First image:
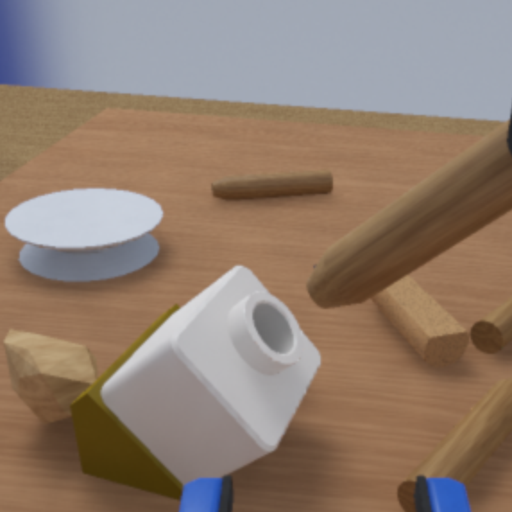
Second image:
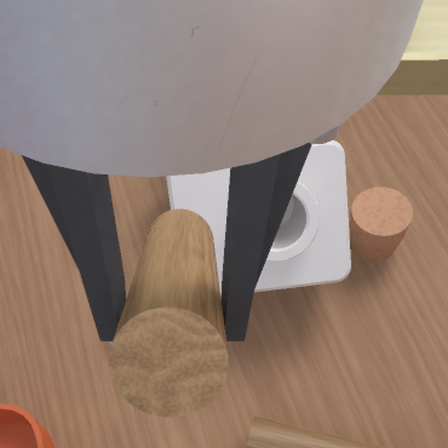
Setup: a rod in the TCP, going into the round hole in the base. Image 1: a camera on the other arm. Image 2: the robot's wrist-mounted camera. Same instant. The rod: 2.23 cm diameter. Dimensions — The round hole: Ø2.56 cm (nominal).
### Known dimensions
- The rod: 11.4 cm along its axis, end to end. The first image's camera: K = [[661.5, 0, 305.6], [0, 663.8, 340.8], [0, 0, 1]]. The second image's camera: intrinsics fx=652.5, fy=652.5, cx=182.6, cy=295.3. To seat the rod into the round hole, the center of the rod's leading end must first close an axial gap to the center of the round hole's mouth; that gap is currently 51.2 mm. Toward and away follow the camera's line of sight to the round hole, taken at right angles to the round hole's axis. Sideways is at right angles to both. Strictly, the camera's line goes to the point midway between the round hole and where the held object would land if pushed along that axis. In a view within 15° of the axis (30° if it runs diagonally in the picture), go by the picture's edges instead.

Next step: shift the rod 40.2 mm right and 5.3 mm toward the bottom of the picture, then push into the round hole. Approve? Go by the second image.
Yes. It's already straight, so go ahead.
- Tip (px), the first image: (318, 293)
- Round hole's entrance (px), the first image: (275, 327)
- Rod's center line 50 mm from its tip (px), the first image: (434, 216)
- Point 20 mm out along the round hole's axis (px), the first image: (307, 306)
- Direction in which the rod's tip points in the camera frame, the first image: [-0.72, 0.44, 0.54]
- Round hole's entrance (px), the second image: (277, 220)
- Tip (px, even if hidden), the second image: (180, 233)
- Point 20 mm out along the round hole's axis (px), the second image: (283, 230)
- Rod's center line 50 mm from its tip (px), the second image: (177, 271)
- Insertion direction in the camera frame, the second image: [0.02, -0.30, 0.95]
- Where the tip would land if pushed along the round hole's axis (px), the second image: (183, 207)
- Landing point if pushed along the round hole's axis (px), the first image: (224, 355)
